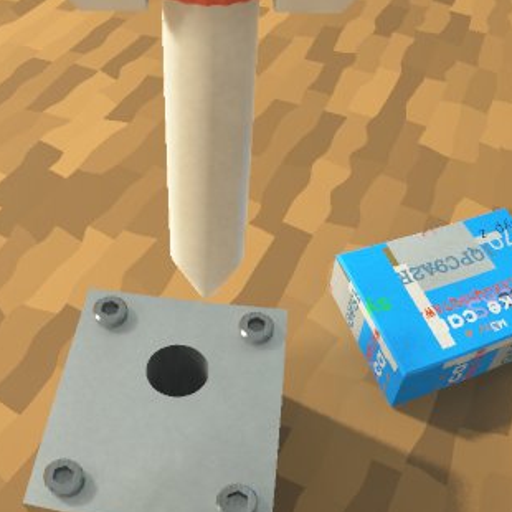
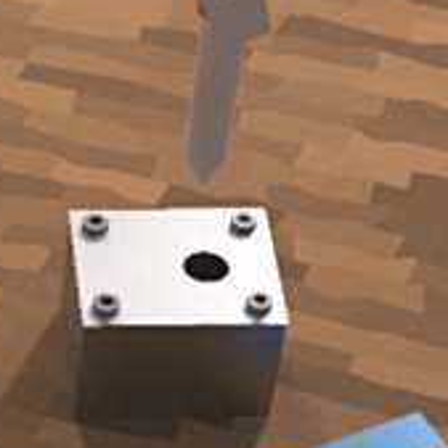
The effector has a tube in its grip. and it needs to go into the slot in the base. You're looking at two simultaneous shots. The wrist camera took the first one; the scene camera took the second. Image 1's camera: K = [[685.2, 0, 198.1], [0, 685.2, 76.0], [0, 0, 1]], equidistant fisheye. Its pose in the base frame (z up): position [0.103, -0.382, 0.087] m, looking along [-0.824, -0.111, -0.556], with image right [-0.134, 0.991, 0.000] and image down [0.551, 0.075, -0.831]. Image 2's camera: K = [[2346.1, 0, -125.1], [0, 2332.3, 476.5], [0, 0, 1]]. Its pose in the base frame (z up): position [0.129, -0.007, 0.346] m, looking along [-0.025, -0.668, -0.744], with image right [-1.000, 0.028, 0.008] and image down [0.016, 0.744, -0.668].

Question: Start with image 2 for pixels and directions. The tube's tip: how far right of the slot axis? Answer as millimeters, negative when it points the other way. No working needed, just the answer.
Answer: -3.8
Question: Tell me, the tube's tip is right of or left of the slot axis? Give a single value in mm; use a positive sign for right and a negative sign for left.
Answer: -3.8
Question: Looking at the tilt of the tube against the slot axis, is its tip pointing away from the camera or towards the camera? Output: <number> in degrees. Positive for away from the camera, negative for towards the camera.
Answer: 0.0
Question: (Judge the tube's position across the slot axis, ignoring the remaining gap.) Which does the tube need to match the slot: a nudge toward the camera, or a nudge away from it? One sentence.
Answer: It needs a nudge away from the camera.
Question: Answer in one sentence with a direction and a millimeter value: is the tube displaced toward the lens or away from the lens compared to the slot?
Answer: It is displaced 6.5 mm toward the lens.
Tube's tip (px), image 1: (207, 290)
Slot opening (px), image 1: (177, 370)
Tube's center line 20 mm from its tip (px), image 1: (208, 182)
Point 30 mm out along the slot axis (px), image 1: (172, 258)
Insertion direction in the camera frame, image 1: [0.00, 0.83, 0.56]
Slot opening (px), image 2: (206, 267)
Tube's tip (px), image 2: (201, 182)
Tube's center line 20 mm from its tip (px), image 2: (212, 109)
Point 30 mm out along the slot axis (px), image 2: (221, 165)
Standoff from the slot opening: 30.1 mm
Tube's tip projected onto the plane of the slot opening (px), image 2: (186, 284)
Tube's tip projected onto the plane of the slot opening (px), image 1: (205, 398)
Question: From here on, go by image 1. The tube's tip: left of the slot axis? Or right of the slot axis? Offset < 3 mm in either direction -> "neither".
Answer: Right
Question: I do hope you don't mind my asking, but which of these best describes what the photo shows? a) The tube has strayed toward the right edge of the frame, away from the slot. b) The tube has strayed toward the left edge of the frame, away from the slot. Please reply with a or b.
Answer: a
